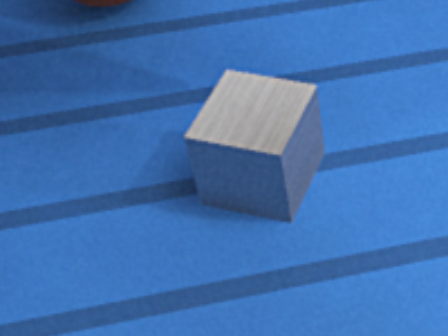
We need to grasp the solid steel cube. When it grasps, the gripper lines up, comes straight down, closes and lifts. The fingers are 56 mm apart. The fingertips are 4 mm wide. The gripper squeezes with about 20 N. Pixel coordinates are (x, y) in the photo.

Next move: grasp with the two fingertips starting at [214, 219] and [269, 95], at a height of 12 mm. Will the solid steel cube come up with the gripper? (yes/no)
yes
